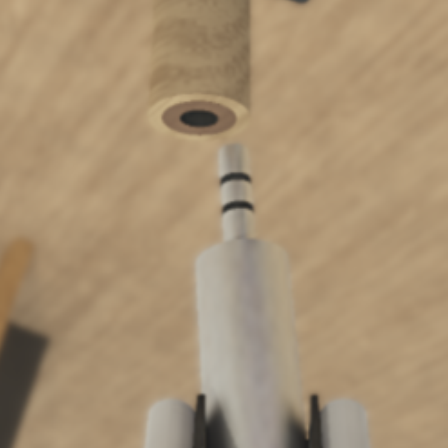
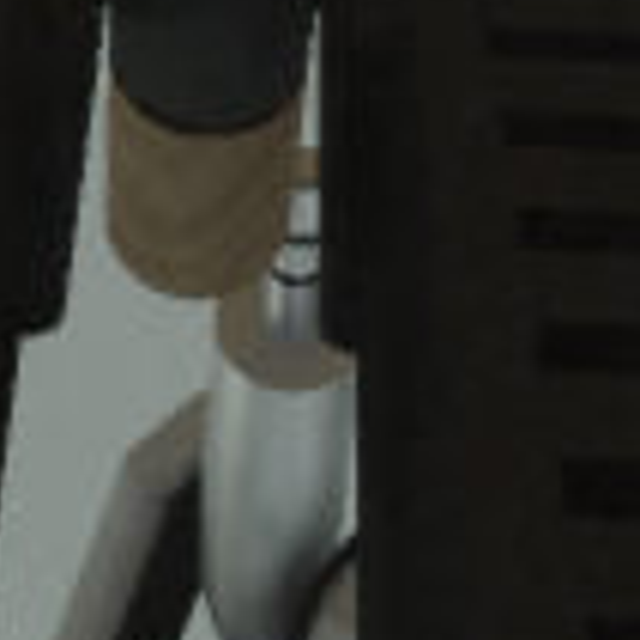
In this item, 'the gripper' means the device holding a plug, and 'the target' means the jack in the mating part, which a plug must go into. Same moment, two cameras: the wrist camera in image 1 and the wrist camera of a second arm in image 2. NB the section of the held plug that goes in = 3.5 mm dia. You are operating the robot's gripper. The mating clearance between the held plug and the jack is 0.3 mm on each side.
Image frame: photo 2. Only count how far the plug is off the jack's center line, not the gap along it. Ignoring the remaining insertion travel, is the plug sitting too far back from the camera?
Yes.
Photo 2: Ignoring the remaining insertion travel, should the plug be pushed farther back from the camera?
No.
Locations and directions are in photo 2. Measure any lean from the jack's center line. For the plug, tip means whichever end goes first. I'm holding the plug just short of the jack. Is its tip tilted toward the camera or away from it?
Away from the camera.
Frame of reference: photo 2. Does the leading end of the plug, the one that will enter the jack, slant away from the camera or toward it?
away
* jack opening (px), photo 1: [199, 118]
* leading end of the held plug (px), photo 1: [232, 148]
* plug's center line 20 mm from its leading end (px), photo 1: [246, 315]
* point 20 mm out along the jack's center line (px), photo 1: [194, 300]
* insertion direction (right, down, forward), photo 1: [0.00, -0.88, 0.48]
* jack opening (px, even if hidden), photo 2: [197, 210]
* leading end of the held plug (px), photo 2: [306, 162]
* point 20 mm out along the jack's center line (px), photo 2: [184, 393]
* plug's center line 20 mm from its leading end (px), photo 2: [283, 386]
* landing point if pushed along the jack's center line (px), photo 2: [306, 158]
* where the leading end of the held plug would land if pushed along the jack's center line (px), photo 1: [233, 145]
